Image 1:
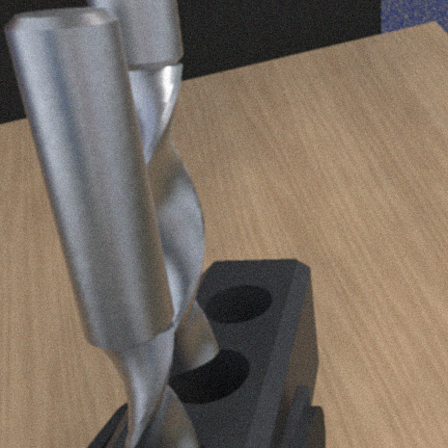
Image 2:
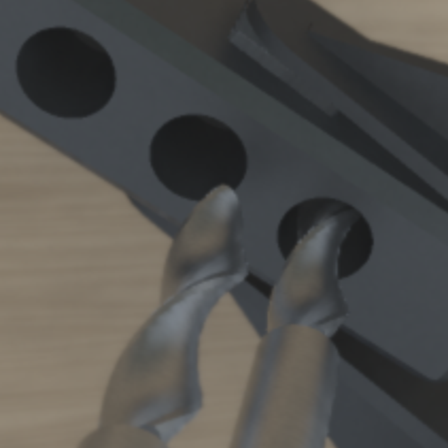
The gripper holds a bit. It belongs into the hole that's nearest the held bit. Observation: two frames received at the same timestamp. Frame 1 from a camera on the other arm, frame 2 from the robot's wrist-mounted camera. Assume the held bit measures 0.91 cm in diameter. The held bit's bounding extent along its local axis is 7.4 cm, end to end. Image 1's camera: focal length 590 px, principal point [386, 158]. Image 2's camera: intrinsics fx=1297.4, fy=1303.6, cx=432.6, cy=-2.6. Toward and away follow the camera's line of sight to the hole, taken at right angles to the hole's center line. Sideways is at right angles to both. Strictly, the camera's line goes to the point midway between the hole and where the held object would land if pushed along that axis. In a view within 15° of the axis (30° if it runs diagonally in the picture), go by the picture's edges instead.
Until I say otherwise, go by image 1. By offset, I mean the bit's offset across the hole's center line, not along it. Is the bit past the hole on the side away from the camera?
No
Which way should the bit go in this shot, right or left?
It should go right.
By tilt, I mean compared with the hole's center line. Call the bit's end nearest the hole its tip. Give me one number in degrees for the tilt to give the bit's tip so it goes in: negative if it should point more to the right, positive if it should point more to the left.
-2°
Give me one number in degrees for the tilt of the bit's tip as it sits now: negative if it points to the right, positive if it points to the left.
+2°
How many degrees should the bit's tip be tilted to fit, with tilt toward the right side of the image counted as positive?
2°
